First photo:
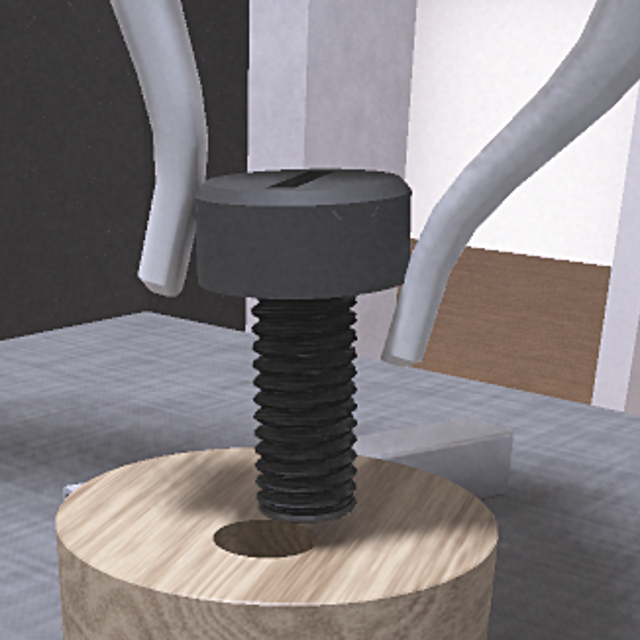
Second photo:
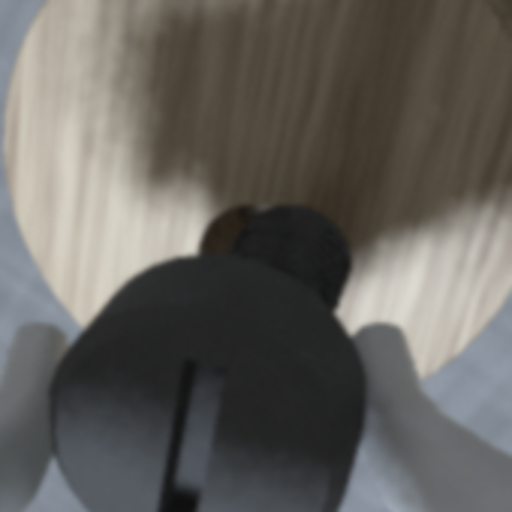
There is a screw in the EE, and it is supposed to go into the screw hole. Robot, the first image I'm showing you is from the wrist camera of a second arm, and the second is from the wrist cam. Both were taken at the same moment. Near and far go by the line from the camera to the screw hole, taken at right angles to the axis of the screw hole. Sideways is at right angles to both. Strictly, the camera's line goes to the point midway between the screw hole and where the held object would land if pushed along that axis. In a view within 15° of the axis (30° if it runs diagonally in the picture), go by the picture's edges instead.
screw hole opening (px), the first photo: (265, 538)
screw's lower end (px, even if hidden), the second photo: (294, 257)
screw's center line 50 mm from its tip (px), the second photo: (210, 413)
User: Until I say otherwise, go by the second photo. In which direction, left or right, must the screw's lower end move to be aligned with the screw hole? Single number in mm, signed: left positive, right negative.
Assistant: +5.7
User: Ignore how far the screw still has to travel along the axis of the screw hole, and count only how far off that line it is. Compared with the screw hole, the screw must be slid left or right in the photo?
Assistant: Left
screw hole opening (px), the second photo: (255, 260)
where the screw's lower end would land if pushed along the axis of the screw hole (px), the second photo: (299, 244)
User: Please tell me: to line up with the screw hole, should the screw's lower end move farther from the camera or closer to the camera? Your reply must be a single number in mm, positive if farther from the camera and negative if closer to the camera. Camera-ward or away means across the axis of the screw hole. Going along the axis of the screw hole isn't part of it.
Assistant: +6.2
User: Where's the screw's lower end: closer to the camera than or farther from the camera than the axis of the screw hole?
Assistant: closer
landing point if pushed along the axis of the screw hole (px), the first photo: (305, 534)
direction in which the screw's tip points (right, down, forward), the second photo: [0.28, -0.43, 0.86]
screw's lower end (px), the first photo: (306, 507)
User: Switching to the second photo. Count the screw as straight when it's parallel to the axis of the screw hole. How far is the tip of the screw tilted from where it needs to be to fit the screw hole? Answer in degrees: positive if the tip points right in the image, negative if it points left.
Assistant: +2°
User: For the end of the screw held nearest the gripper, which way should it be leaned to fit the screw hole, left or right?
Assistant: right
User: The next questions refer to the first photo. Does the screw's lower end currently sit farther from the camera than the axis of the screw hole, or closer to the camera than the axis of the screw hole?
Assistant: farther
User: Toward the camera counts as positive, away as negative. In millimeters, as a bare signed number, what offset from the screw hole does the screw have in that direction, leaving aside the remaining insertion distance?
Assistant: -2.8
